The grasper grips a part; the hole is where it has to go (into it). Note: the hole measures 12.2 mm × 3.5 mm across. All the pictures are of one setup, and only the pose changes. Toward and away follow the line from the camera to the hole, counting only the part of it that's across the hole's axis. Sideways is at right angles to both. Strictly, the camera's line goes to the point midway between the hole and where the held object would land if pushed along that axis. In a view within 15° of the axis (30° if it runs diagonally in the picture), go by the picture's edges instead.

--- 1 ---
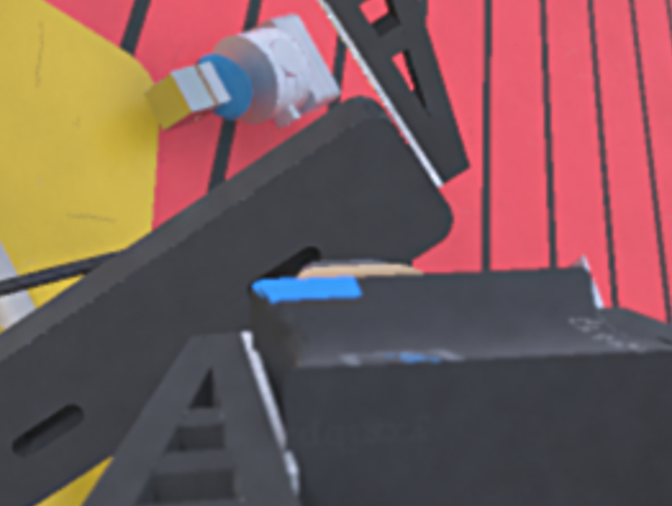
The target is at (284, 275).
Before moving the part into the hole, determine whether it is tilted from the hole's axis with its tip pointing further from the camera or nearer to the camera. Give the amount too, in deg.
3.2 deg further
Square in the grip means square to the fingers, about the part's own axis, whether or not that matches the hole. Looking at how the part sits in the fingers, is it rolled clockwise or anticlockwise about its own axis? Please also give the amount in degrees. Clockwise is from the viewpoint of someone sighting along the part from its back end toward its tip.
1.3 deg clockwise
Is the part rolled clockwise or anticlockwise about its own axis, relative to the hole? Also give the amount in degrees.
33.4 deg clockwise
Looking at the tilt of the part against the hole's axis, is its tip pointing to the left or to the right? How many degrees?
4.6 deg left
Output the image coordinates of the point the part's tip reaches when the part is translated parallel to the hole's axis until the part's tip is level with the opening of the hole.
(326, 218)
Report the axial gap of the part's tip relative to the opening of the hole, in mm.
21.5

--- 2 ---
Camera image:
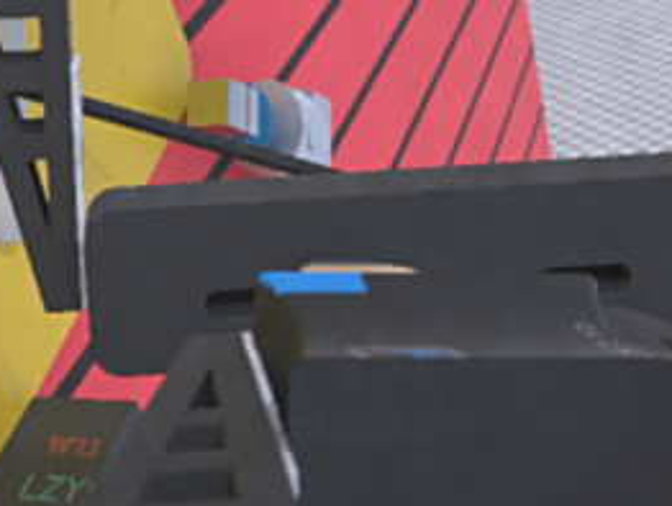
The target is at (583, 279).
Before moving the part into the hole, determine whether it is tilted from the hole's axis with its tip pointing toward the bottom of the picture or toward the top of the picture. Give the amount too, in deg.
0.0 deg
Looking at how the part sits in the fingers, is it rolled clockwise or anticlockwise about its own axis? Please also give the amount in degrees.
4.3 deg clockwise
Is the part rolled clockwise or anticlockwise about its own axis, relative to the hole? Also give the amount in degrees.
4.3 deg clockwise
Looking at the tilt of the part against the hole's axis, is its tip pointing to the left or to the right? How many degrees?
0.0 deg
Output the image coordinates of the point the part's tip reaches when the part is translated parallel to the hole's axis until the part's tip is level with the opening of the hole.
(341, 266)
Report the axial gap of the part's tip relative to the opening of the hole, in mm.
0.9

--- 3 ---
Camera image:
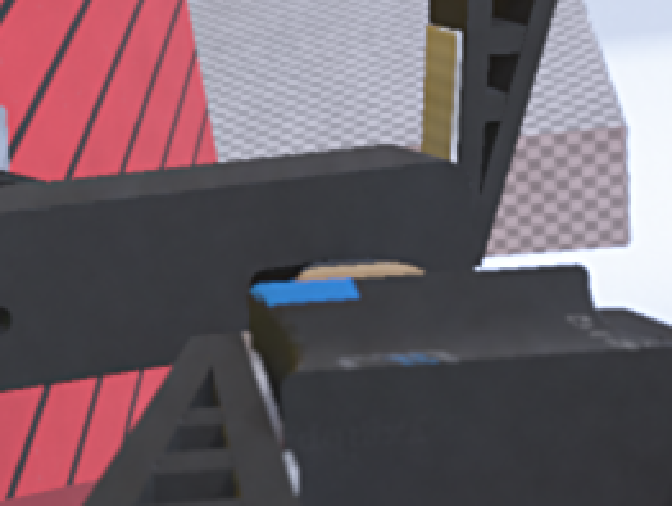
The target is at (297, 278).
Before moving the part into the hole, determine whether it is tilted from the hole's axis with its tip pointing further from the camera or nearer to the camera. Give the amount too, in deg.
12.6 deg further
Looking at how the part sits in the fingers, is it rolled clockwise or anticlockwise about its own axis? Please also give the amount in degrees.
0.0 deg
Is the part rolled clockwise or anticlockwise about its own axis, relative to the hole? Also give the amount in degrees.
0.0 deg
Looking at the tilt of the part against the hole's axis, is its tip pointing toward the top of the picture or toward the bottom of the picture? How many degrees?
8.1 deg up
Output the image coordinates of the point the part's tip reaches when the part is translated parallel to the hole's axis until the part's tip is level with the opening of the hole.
(338, 265)
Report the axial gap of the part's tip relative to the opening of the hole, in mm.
1.2

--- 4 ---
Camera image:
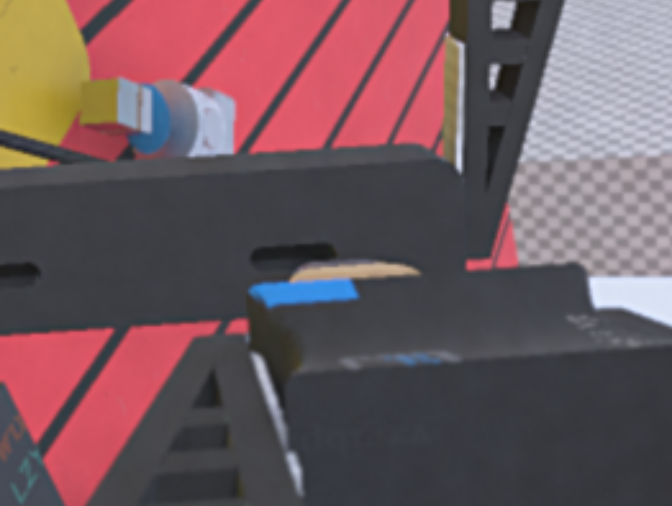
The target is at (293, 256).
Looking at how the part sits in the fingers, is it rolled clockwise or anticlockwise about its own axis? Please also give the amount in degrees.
0.0 deg
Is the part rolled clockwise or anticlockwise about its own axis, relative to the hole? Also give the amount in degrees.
0.0 deg
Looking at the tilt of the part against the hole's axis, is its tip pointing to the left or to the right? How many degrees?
0.8 deg left
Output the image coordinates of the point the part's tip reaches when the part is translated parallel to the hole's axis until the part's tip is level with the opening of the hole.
(309, 229)
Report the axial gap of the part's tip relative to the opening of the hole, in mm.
21.9
